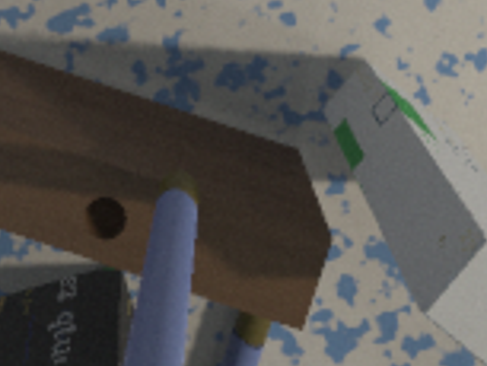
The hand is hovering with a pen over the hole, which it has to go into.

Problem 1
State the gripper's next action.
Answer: Tilt the pen's rear end 7 degrees right and 10 degrees away from the camera, pivoting on its leading end. Shift the pen 17 mm left and 7 mm away from the camera. Then push it straight in.
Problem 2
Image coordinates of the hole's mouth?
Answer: [105, 218]
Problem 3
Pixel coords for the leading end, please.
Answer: [179, 189]
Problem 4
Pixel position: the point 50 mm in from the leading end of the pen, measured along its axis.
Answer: [161, 314]
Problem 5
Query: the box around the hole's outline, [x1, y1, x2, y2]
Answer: [83, 197, 126, 239]
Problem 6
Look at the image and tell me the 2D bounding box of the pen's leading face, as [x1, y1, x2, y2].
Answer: [164, 173, 194, 205]
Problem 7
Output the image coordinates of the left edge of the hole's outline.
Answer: [83, 218]
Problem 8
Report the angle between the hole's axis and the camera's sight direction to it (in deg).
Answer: 32 degrees
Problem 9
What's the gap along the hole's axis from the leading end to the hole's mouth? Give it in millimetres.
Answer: 1 mm
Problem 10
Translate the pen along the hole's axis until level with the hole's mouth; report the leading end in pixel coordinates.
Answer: [179, 187]
